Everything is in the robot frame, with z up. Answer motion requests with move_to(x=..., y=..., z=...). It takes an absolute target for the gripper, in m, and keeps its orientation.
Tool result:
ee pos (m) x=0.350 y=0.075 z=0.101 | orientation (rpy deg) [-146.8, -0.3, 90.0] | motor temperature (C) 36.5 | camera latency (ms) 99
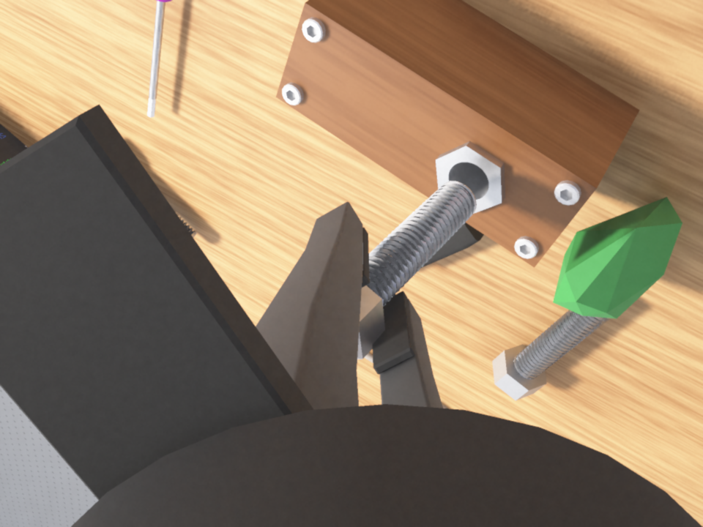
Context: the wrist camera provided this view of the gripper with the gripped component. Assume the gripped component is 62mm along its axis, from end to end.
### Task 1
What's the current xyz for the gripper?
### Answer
x=0.350 y=0.075 z=0.101
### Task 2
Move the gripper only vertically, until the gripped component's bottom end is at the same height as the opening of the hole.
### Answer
move_to(x=0.350, y=0.075, z=0.090)
